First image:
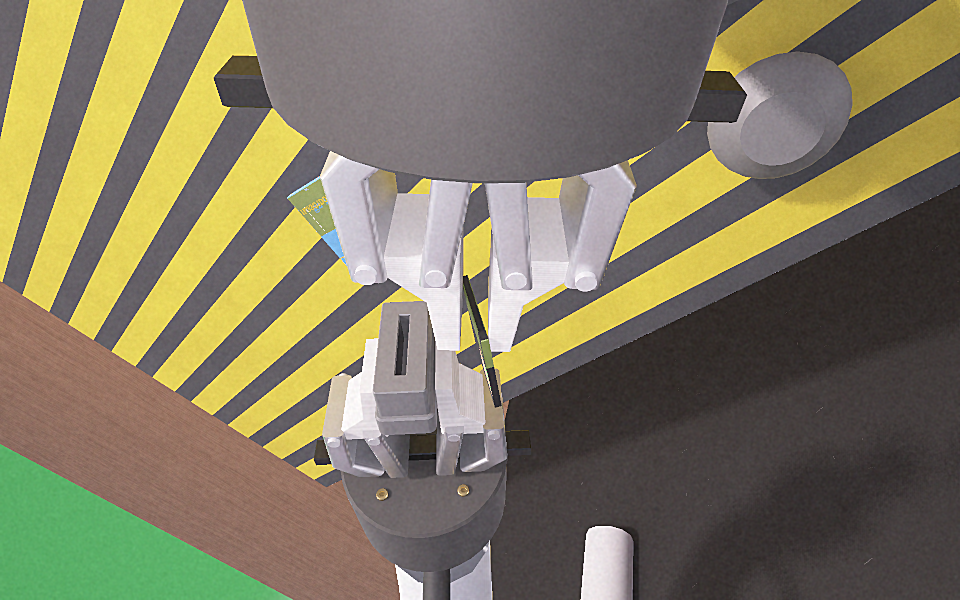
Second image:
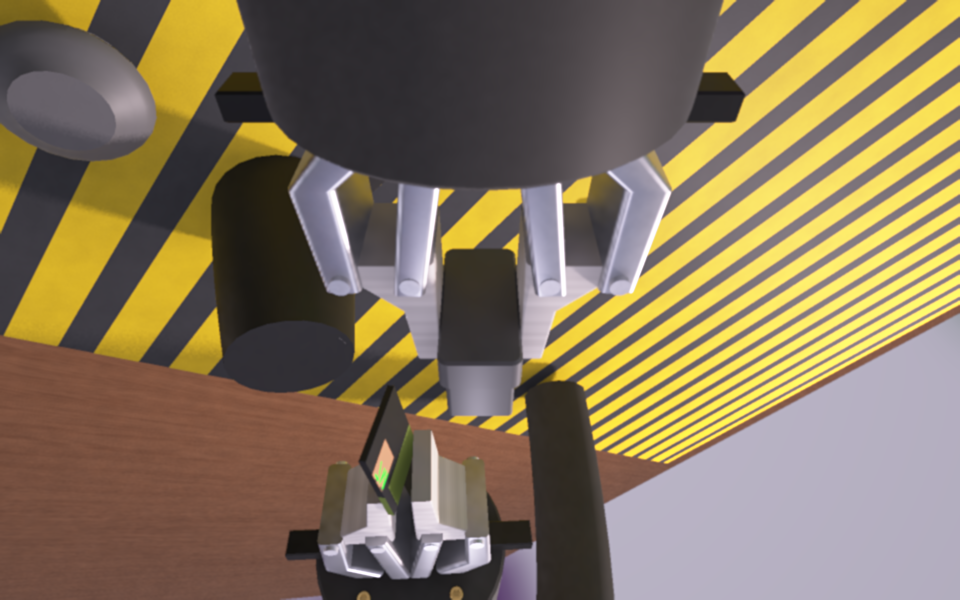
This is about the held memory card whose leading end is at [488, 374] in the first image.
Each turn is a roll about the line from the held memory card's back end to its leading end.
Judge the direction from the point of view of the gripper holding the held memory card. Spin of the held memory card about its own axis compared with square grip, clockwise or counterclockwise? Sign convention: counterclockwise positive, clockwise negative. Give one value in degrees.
15
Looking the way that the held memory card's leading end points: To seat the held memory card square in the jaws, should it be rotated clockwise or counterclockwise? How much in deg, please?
15° clockwise
